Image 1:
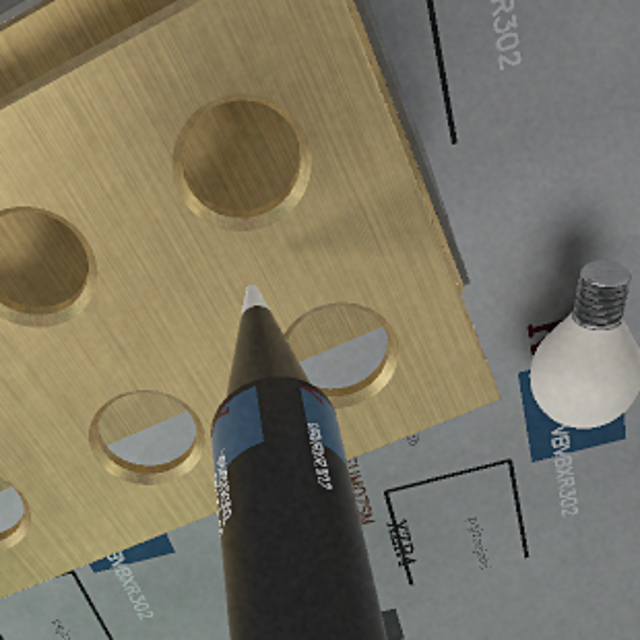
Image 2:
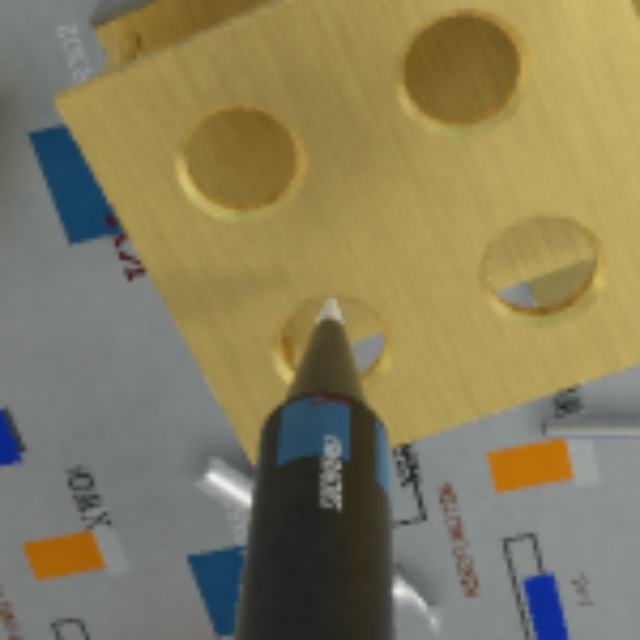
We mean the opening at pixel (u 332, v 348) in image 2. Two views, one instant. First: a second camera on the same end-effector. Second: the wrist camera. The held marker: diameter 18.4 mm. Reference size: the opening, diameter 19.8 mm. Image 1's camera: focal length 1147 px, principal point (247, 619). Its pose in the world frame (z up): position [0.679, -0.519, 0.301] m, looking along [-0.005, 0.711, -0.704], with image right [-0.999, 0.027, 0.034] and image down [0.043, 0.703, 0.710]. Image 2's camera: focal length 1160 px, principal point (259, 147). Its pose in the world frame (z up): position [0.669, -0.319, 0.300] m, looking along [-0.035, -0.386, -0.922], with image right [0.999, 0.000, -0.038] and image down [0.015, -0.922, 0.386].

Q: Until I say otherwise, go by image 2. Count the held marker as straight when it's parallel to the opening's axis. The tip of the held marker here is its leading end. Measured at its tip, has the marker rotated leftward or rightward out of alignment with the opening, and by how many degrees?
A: Rightward, 2°
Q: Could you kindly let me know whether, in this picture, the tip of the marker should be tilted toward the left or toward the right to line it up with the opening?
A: The tip should be tilted toward the left.
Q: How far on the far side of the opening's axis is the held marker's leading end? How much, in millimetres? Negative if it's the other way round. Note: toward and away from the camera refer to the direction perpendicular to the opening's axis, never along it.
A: -16.5
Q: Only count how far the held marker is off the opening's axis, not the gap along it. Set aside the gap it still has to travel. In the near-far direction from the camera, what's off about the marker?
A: It's too near the camera.
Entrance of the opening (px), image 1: (241, 165)
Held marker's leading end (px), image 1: (252, 289)
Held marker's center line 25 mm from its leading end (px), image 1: (265, 372)
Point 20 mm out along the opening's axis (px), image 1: (245, 222)
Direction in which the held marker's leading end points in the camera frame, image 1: [-0.08, -0.71, 0.70]
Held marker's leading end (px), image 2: (331, 301)
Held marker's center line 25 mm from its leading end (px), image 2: (327, 384)
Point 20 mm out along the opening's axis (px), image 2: (334, 412)
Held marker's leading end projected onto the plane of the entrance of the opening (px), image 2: (329, 271)
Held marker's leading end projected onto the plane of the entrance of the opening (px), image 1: (249, 257)
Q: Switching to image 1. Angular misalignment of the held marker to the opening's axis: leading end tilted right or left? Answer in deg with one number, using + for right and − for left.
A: -2
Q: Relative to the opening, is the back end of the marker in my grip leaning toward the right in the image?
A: Yes
